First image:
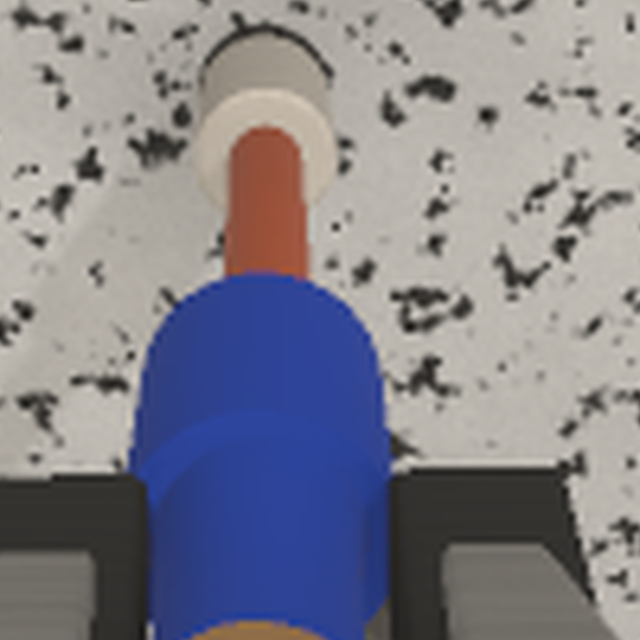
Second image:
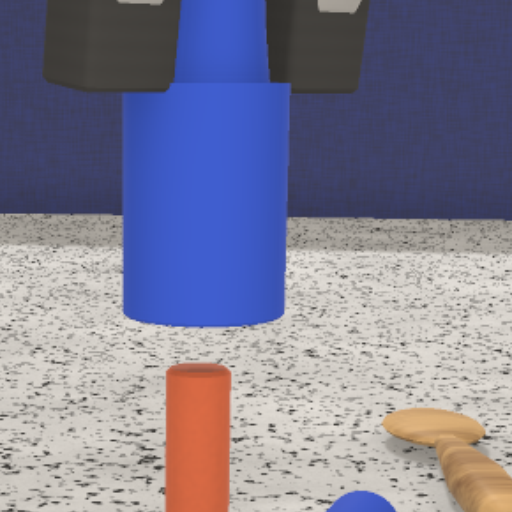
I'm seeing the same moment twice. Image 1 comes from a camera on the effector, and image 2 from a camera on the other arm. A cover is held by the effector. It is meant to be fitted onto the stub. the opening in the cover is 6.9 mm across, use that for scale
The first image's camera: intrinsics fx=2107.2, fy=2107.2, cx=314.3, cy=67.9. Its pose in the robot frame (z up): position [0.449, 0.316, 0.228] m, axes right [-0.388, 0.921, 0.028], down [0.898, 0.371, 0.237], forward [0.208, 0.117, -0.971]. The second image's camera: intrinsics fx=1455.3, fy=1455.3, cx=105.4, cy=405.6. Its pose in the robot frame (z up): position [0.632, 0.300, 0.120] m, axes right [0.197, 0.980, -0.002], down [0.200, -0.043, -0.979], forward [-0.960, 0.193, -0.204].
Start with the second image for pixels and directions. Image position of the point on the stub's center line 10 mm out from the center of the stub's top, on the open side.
(199, 266)
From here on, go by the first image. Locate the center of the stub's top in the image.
(268, 335)
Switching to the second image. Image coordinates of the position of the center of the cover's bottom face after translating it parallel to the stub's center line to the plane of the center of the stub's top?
(202, 369)
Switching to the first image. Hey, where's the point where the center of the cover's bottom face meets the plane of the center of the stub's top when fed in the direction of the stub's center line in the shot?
(261, 353)
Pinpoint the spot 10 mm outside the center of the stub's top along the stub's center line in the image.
(269, 393)
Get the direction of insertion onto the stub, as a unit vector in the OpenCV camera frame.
[-0.03, -0.24, 0.97]
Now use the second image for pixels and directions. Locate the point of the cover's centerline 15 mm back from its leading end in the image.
(205, 157)
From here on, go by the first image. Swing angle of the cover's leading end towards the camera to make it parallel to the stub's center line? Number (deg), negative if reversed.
-1
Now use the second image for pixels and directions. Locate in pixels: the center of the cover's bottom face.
(203, 314)
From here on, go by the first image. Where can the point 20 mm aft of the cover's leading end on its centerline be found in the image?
(259, 526)
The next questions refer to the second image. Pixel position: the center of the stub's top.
(198, 367)
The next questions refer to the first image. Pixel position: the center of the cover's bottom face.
(261, 384)
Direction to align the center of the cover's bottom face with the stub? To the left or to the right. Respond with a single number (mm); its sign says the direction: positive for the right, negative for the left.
+0.5
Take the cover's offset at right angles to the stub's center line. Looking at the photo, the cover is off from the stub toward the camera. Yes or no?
No
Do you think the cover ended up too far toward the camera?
No
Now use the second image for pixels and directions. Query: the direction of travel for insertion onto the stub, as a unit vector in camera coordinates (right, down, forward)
[0.00, 0.98, 0.20]
